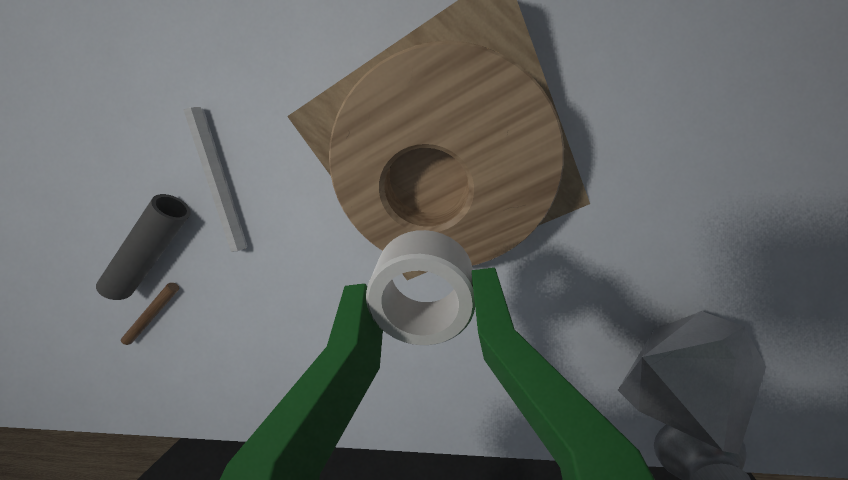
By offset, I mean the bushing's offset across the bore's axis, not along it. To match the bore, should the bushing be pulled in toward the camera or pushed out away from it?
Pulled in
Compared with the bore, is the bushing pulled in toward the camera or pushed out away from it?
Pushed out
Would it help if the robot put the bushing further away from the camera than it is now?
No
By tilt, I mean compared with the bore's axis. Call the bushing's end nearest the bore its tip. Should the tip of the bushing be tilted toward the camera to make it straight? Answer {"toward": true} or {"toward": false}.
{"toward": true}
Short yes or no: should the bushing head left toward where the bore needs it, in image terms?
Yes
